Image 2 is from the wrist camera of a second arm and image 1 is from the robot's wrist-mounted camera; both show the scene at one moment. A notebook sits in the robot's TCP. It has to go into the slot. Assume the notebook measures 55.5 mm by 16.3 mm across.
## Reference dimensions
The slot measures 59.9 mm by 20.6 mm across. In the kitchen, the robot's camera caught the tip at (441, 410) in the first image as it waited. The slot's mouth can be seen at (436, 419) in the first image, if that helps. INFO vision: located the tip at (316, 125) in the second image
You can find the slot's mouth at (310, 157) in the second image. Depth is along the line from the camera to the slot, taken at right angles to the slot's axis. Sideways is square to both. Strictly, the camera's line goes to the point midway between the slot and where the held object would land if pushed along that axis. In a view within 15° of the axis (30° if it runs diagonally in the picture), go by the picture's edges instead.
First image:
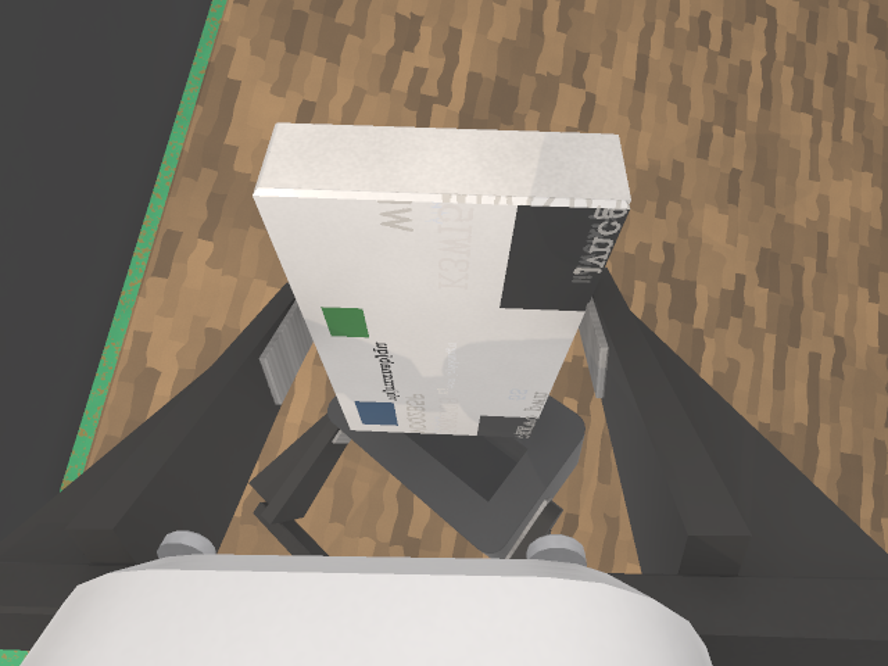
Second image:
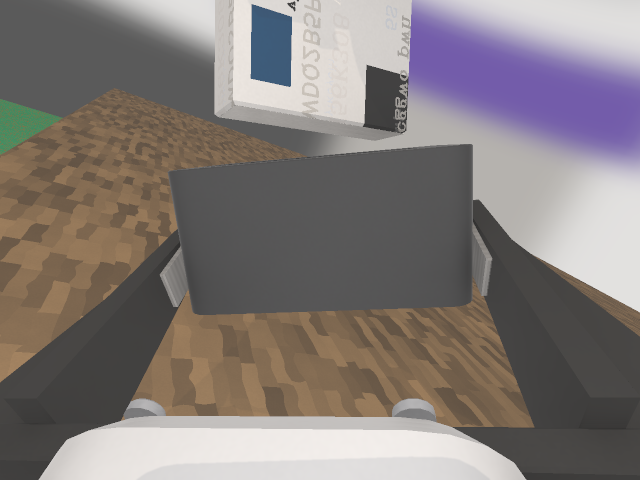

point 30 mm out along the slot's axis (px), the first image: (416, 387)
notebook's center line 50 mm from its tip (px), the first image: (441, 329)
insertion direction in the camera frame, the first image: [0.17, 0.45, 0.88]
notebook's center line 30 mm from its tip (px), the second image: (319, 19)
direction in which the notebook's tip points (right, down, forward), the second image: [-0.03, 1.00, 0.08]
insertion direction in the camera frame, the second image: [0.09, 0.97, 0.23]
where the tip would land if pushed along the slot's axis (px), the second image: (319, 156)
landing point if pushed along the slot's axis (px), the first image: (445, 418)
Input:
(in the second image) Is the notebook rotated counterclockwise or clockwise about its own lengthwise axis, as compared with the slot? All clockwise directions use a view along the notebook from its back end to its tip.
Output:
counterclockwise
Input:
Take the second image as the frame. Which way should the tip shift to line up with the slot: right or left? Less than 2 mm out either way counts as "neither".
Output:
left
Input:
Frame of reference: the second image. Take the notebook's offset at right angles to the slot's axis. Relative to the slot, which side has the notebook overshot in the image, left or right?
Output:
Right
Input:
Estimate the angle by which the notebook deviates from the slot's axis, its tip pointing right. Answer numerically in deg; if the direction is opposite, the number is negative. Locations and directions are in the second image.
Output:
-7
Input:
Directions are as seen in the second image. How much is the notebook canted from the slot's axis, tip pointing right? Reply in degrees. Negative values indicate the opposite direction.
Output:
-7
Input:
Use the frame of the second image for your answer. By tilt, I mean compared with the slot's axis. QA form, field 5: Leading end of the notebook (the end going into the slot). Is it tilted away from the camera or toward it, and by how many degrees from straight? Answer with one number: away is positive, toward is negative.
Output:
-9°
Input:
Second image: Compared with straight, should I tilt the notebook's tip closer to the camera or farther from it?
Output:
Farther from the camera.
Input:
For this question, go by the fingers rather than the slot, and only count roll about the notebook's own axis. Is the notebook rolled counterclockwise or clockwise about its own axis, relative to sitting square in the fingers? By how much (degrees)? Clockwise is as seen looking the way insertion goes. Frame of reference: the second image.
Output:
clockwise, 1°
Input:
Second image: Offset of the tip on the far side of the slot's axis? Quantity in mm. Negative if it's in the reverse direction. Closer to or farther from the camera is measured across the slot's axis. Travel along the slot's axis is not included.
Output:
1.8
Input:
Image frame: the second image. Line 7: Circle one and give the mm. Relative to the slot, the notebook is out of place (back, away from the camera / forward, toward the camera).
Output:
Back, away from the camera, 1.8 mm
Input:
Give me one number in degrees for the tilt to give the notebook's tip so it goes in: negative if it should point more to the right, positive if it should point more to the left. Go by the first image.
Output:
-11°
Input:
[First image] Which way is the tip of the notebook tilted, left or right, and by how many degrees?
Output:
Left, 11 degrees
